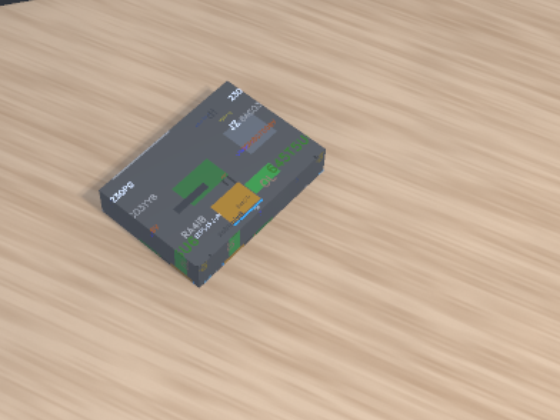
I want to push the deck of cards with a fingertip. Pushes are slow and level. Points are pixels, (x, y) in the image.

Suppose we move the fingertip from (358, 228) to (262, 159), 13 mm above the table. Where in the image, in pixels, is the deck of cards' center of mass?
(213, 180)

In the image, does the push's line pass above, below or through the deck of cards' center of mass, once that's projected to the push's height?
Above it

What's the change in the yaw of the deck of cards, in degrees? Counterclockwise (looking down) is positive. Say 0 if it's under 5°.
21
